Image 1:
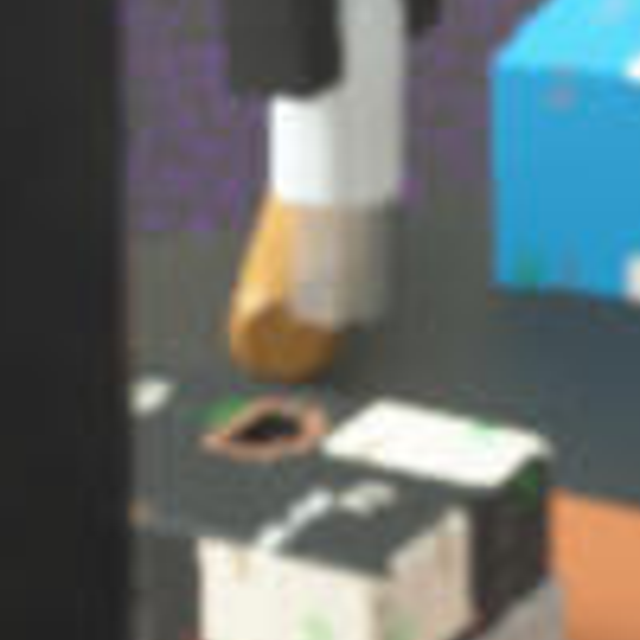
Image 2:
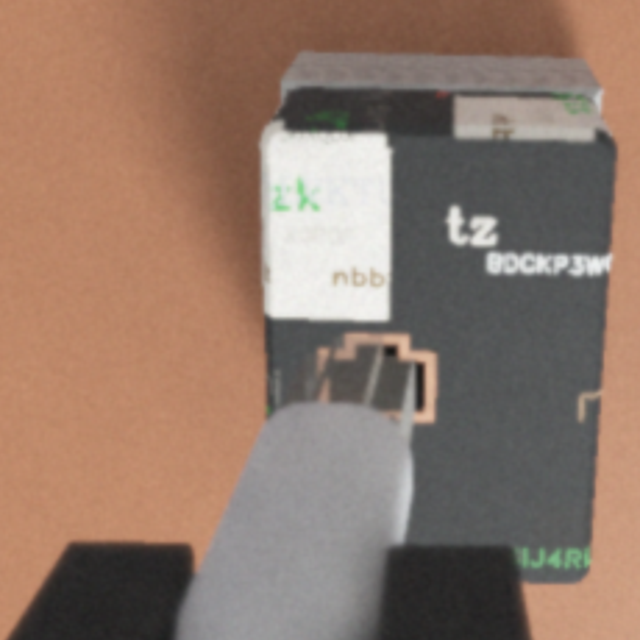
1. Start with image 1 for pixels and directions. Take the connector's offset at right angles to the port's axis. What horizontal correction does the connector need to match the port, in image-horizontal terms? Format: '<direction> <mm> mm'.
left 9.3 mm
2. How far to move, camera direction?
5.2 mm away from the camera.
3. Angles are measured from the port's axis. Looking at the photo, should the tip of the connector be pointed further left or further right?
It should be pointed further right.
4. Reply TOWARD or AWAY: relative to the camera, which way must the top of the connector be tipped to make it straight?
TOWARD
